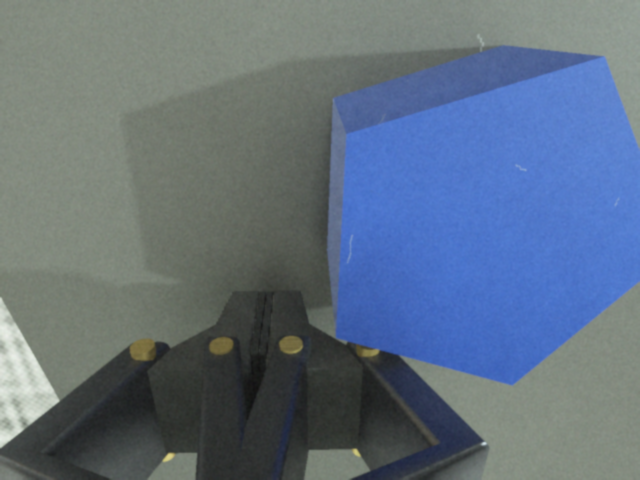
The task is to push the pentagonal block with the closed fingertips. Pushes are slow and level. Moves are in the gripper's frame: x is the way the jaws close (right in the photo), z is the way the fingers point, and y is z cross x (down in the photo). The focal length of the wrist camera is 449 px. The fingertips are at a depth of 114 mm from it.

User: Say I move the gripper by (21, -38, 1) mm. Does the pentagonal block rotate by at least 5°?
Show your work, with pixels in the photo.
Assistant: The push goes from (268, 328) to (357, 187).
In the photo, it goes mostly up.
The center of mass is at (460, 209). Projected to the push's height, it's at (445, 191).
The push's line passes left of the center of mass.
Pushing up, left of the center of mass, turns it clockwise.
Answer: Yes.

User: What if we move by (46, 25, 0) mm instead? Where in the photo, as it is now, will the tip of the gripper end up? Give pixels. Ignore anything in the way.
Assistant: (436, 396)
